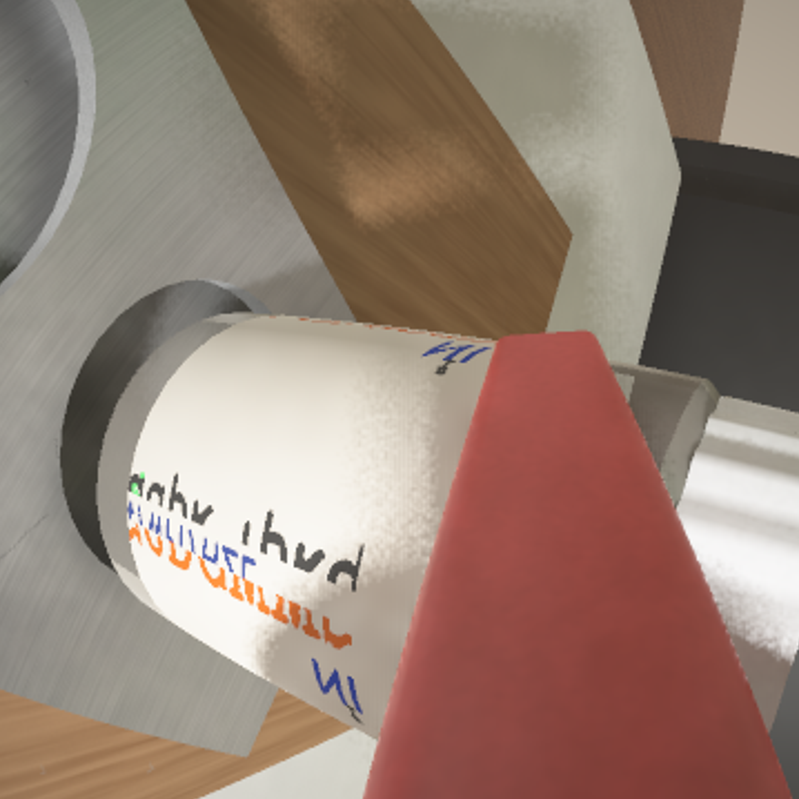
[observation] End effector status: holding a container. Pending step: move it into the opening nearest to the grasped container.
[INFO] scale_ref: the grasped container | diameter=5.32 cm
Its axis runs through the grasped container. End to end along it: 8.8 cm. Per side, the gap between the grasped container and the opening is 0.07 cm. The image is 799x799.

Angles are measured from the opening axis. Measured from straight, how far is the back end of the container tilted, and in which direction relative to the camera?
2°, toward the camera

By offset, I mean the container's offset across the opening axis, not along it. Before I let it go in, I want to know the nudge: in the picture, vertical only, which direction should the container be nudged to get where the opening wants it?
Up

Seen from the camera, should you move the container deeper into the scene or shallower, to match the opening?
Shallower

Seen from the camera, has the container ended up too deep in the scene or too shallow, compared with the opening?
Too deep

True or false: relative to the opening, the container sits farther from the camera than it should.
True
